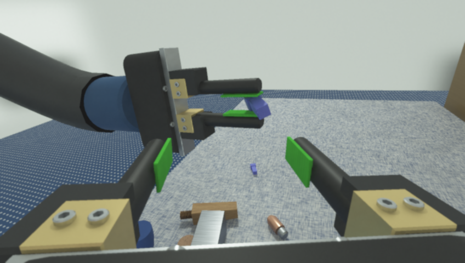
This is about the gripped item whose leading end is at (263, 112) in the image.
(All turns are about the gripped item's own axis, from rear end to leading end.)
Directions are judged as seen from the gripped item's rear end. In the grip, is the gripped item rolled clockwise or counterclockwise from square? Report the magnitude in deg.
clockwise, 18.4°

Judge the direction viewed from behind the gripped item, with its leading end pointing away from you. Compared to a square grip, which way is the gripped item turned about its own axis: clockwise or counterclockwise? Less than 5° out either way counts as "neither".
clockwise
